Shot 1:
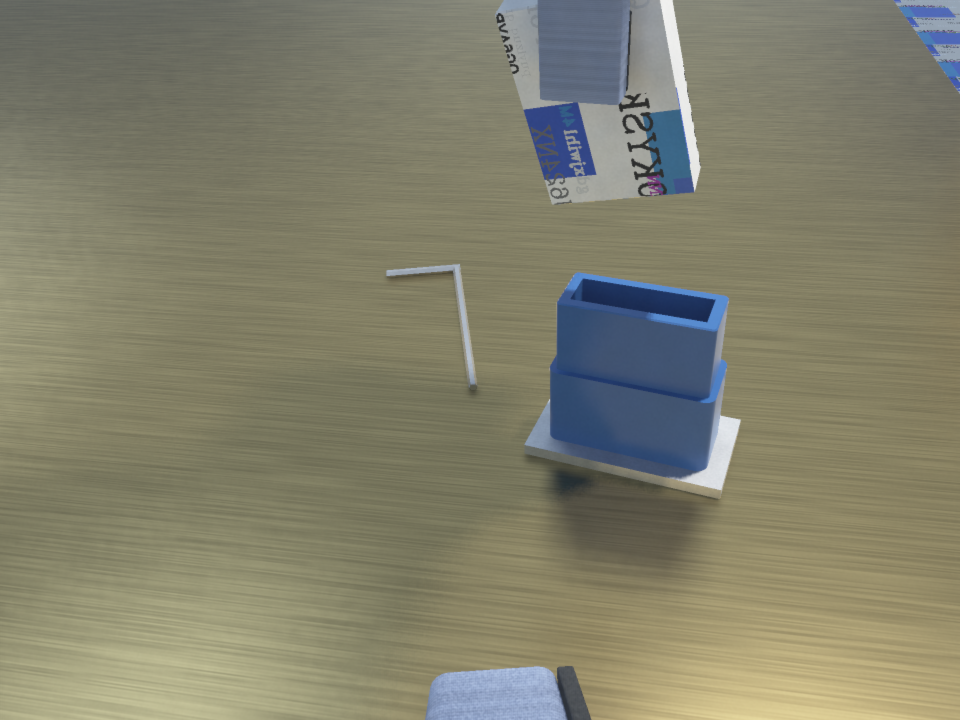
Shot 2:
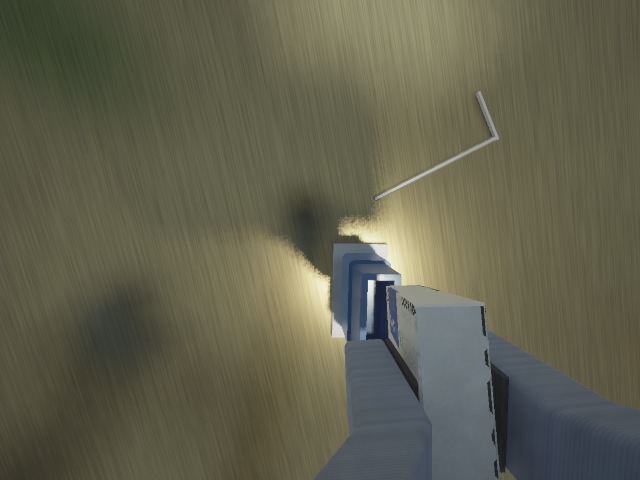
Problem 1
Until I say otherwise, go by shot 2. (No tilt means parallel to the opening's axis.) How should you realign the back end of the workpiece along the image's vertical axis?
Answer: Tilt it down
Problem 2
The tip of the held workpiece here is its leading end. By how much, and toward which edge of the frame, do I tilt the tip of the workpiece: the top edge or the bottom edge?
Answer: 12° toward the top edge
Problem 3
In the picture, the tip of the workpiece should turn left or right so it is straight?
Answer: left
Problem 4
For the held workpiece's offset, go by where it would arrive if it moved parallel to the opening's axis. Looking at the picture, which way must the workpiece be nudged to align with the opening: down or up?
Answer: Down
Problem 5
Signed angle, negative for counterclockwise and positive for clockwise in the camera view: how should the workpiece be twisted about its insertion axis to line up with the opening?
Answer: 3°
